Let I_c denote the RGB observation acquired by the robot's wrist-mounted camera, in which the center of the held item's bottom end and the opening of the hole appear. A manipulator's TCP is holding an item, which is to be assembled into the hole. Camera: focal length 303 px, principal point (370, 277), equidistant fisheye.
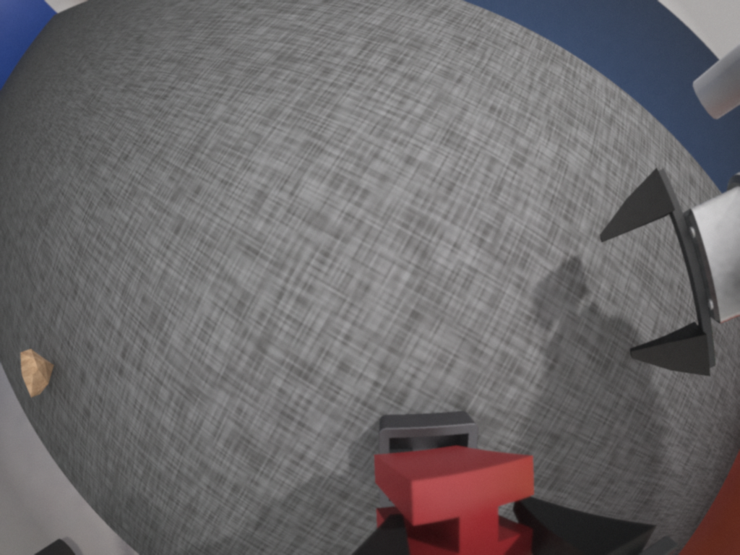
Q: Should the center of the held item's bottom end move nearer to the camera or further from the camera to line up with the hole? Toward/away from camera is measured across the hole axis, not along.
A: Further
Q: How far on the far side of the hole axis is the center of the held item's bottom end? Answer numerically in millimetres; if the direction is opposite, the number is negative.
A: -2.8
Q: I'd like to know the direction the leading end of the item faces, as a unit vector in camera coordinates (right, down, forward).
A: [-0.16, 0.43, 0.89]
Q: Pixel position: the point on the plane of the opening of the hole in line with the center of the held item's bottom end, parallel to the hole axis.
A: (414, 468)
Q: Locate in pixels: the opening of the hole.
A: (428, 469)
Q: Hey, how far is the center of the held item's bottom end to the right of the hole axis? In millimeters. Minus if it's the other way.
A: -6.3
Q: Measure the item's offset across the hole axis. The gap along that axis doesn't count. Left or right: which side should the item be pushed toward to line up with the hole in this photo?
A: right
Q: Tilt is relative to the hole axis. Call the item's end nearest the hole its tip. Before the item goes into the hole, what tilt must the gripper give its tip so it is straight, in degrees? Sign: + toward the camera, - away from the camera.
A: +17°
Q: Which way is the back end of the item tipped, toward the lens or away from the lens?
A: Toward the lens
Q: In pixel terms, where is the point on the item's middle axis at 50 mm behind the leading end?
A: (472, 526)
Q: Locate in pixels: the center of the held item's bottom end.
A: (418, 490)
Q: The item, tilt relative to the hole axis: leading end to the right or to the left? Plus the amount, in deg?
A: Left, 16°
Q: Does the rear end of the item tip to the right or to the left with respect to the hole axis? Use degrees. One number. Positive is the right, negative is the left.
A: +16
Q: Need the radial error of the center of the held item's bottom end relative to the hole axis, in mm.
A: 6.9 mm
